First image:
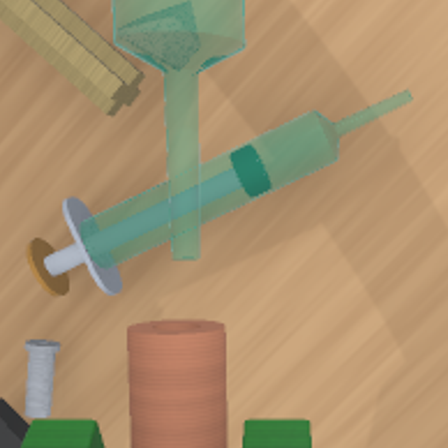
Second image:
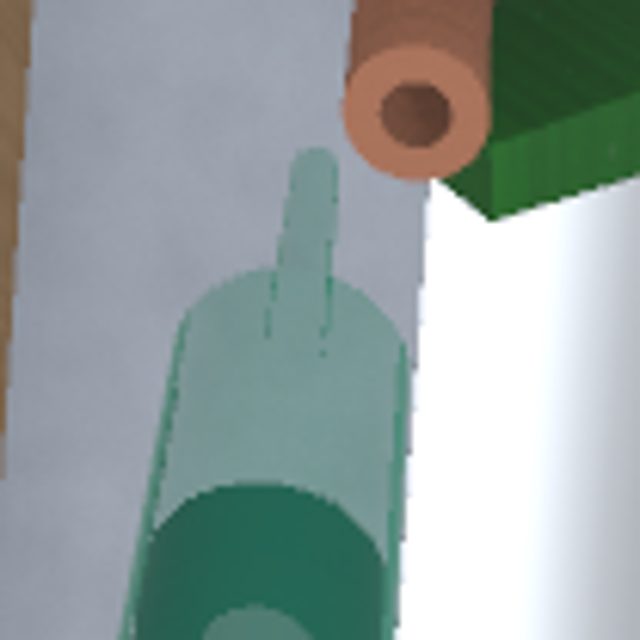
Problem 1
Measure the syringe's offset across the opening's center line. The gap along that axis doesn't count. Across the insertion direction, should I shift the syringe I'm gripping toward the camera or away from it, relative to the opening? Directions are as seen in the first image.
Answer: I should shift it toward the camera.
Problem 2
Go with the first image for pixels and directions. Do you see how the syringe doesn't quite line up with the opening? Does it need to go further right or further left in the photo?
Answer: It needs to go further left.
